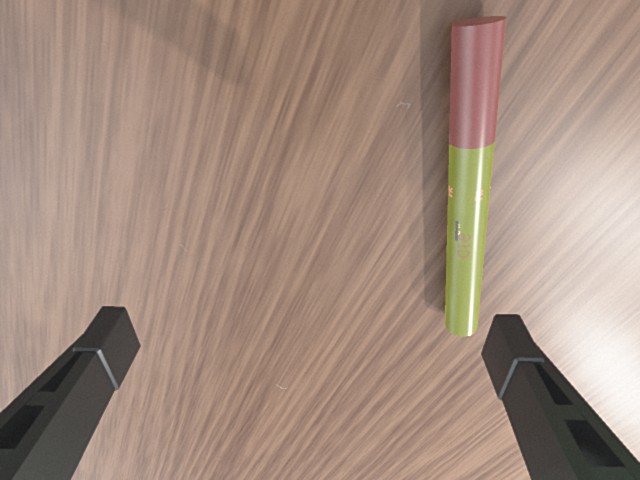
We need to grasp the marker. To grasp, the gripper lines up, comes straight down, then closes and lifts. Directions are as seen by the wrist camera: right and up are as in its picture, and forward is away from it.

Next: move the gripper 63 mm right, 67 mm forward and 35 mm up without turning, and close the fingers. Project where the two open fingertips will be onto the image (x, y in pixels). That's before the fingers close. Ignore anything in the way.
(349, 211) and (565, 214)

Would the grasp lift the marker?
Yes
